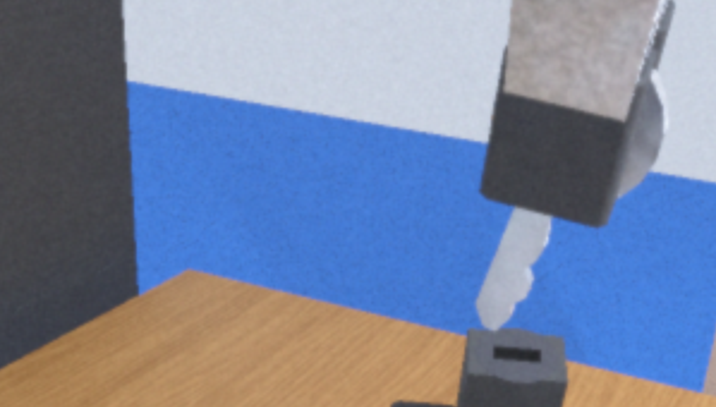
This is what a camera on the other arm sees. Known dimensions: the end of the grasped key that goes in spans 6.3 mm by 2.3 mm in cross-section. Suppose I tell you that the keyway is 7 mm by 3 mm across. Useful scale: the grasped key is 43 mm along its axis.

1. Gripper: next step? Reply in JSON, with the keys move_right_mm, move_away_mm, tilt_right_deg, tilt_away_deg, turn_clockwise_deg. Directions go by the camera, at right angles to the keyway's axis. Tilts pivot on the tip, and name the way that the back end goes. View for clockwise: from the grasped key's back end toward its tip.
{"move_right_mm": 4.5, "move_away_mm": -0.8, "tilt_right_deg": -11, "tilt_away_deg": -2, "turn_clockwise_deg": -16}

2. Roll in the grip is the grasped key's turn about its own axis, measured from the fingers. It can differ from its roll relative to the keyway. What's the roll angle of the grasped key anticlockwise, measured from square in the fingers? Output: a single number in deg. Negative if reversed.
0
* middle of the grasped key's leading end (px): [490, 324]
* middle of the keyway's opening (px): [517, 354]
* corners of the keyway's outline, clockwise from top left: [492, 345], [540, 350], [541, 363], [493, 359]
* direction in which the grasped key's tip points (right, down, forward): [-0.25, 0.70, 0.67]
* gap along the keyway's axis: 0.40 cm
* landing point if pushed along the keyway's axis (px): [487, 345]
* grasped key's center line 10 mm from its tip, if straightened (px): [500, 267]
